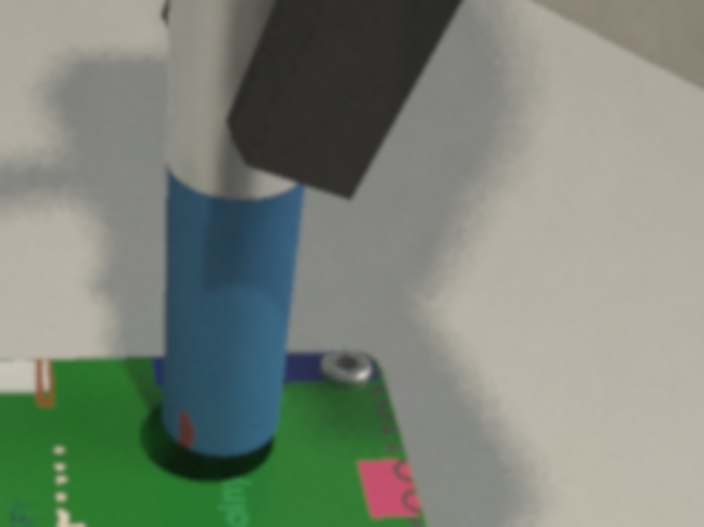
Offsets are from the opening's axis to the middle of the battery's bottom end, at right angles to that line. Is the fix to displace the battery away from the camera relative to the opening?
No

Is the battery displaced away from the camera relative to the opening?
Yes

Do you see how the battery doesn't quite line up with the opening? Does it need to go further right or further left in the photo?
It needs to go further left.

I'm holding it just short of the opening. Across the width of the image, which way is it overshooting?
To the right.

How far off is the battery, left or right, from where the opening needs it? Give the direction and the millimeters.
1.5 mm right
